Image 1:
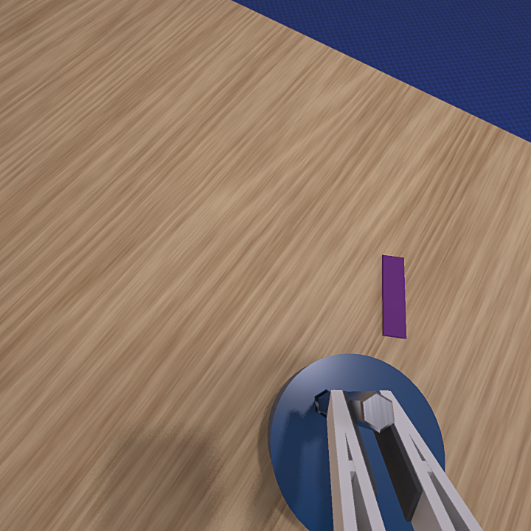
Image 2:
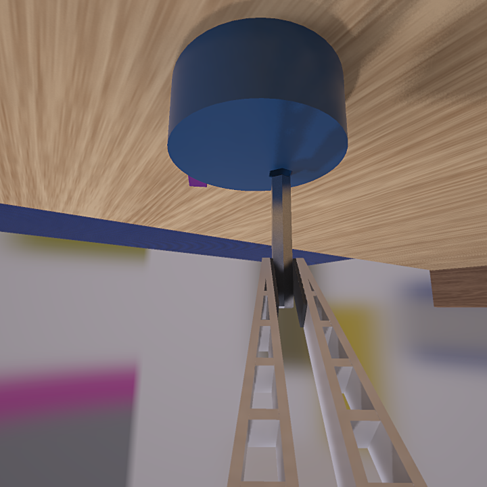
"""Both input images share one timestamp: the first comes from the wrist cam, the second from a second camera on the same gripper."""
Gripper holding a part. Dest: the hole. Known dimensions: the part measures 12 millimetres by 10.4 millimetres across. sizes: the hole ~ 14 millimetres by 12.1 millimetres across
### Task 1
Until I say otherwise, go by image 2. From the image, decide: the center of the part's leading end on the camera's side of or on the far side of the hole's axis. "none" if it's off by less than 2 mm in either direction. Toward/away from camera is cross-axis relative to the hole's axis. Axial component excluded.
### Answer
none
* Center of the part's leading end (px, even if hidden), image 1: [328, 404]
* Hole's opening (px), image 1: [326, 404]
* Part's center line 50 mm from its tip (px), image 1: [356, 408]
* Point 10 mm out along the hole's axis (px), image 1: [331, 404]
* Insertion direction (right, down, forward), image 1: [-0.04, 0.37, 0.93]
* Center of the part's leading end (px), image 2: [280, 178]
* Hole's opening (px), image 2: [280, 173]
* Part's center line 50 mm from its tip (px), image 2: [282, 264]
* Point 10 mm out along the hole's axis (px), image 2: [280, 190]
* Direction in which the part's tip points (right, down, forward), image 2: [0.01, -0.98, 0.21]
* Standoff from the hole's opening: 2.7 mm
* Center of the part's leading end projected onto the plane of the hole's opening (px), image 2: [280, 173]
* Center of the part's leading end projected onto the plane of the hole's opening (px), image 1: [326, 404]
